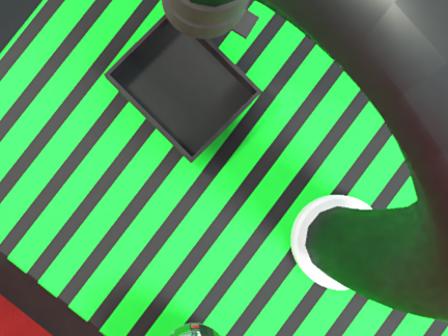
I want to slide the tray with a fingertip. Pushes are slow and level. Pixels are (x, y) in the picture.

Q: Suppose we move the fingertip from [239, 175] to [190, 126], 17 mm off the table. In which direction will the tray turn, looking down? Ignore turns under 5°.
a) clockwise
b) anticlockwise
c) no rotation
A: a
